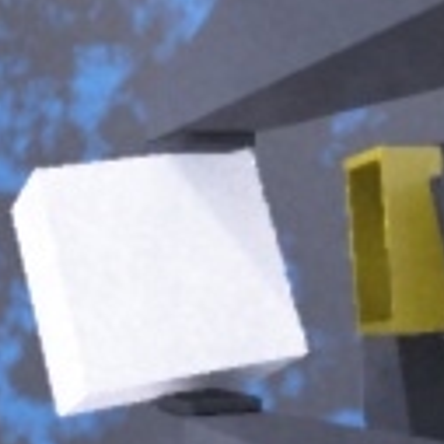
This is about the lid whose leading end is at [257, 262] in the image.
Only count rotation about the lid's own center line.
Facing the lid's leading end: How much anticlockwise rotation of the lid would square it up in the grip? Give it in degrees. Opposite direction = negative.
+17
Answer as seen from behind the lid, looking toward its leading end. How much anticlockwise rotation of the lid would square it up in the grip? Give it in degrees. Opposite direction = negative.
-17
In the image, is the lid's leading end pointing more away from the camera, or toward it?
away
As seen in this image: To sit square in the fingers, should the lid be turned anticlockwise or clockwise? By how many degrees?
clockwise, 17 degrees
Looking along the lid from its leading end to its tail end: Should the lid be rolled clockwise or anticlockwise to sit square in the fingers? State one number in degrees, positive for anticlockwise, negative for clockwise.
+17
